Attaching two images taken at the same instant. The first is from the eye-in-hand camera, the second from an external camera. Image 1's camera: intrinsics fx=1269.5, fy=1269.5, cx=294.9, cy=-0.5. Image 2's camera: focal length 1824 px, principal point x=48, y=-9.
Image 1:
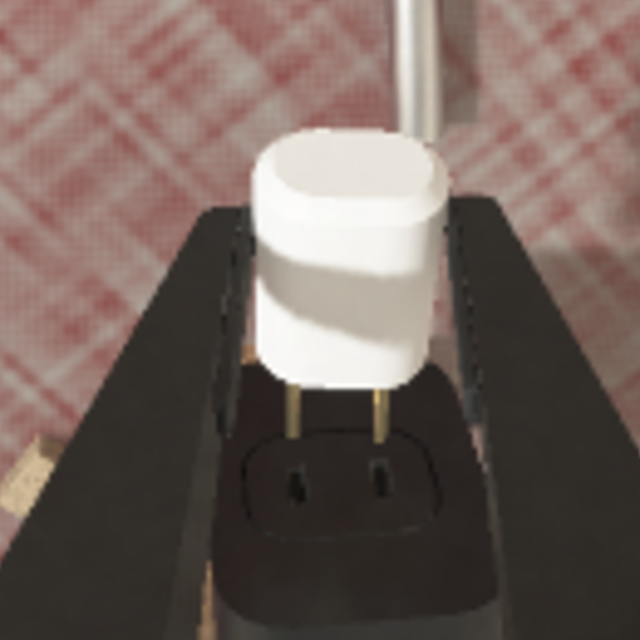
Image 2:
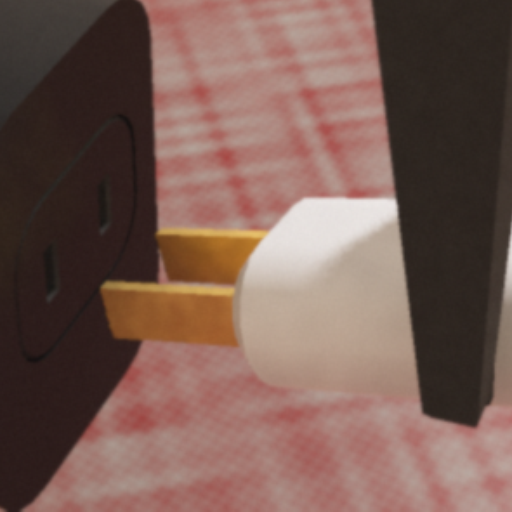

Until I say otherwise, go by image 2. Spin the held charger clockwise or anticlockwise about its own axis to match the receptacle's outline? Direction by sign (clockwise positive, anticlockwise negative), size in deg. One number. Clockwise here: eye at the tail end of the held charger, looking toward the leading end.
-9
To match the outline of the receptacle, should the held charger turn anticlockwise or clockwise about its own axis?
Anticlockwise
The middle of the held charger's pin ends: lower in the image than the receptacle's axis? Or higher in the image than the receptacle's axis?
Lower
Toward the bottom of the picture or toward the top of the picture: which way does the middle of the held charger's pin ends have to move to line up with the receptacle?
Up
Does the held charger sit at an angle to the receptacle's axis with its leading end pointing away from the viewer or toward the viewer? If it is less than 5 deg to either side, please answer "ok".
Away
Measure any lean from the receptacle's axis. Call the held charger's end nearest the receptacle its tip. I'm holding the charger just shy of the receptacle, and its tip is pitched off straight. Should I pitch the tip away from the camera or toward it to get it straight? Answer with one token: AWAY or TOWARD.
TOWARD
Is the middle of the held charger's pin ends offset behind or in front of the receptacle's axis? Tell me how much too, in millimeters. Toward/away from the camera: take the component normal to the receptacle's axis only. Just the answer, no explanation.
2.9 mm behind
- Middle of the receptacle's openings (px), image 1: x=339, y=481
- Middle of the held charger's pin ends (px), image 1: x=336, y=423
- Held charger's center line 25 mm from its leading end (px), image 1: x=343, y=318
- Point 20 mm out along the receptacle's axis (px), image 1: x=340, y=367
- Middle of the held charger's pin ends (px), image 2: x=135, y=281
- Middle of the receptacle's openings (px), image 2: x=78, y=236
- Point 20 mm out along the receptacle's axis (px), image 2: x=237, y=289
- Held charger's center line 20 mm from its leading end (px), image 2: x=290, y=289
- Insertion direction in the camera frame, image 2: [-0.87, -0.23, 0.44]
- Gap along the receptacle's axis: 7.2 mm
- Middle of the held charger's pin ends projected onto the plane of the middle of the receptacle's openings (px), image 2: x=80, y=262
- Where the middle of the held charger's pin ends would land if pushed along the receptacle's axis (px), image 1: x=336, y=462
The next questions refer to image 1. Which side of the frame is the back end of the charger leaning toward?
Right
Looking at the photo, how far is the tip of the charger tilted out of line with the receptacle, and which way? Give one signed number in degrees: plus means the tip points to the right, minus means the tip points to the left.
-2°
